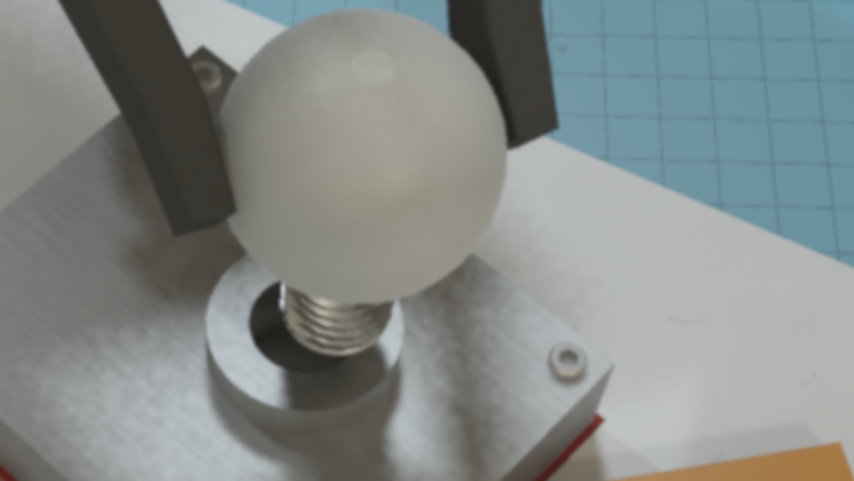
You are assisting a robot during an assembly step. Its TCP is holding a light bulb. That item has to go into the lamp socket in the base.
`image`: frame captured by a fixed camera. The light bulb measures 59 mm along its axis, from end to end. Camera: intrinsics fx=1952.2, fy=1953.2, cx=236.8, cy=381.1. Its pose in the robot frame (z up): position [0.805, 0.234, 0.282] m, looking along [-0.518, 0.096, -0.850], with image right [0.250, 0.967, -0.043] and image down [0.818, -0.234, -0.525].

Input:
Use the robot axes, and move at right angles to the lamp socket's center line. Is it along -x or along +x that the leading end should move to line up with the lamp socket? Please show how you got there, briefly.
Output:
Move right ≈ -4.5 mm, along [0.36, 0.93, -0.07]
Move farther from the camera ≈ 1.4 mm, along [-0.93, 0.36, 0.05]
x: -4.5 × 0.36 + 1.4 × -0.93 = -2.9 mm
=> -x

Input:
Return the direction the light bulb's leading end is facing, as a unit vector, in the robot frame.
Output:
[-0.07, -0.06, -1.00]

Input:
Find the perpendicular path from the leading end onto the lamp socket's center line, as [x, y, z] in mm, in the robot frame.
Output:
[-2.9, -3.7, 0.4]

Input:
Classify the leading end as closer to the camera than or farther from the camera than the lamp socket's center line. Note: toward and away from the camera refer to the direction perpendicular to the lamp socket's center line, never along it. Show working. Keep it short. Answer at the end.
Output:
Leading end at (336, 309), lamp socket at (304, 323)
Gap along the axis ≈ 7.6 mm
Pushed straight in, it lands at (333, 334)
Its miss has a component of 7.8 px closer to the camera
Scale that way ≈ 5.63 px/mm
Offset = 7.8 / 5.63 = 1.4 mm
=> closer

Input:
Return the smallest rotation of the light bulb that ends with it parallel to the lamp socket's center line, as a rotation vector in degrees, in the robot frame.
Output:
[1, 0, 0]

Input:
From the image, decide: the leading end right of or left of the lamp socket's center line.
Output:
right

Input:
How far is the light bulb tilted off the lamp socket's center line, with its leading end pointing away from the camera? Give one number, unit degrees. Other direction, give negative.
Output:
0
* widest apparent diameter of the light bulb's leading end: 102 px
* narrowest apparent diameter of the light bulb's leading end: 87 px
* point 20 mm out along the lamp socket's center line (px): (311, 254)
